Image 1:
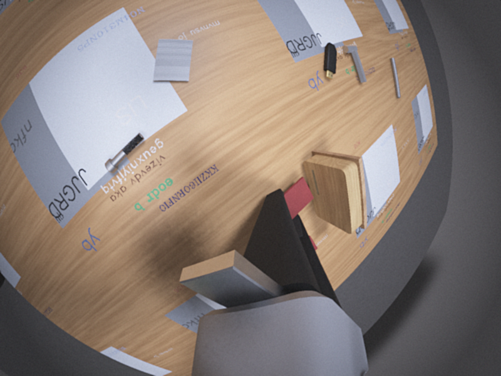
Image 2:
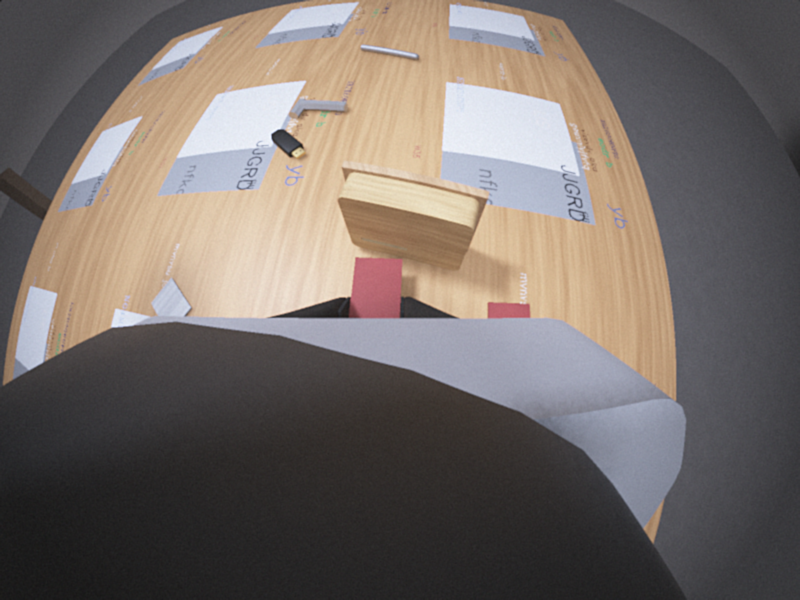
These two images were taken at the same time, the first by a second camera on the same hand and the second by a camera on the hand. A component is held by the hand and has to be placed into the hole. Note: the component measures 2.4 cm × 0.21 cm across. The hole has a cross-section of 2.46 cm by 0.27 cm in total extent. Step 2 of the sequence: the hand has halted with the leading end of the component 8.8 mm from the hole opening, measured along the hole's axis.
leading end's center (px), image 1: [308, 187]
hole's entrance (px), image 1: [315, 182]
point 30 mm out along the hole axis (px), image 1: [288, 199]
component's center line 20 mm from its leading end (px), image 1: [291, 203]
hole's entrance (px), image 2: [383, 243]
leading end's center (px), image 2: [378, 258]
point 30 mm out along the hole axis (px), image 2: [365, 297]
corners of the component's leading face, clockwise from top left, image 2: [355, 256], [402, 258], [402, 260], [355, 258]
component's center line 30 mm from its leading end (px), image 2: [374, 316]
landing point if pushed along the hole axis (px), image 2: [384, 243]
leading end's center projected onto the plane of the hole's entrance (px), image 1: [315, 182]
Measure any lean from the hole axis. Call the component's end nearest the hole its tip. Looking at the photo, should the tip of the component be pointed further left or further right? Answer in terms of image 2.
It should be pointed further right.
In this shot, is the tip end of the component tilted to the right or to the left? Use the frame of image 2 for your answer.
It's tilted to the left.
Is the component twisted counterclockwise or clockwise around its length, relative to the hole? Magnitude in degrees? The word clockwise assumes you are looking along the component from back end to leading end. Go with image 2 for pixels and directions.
clockwise, 1 degree
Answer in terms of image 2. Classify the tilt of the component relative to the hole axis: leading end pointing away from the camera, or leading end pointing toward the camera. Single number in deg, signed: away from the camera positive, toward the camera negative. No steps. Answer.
3
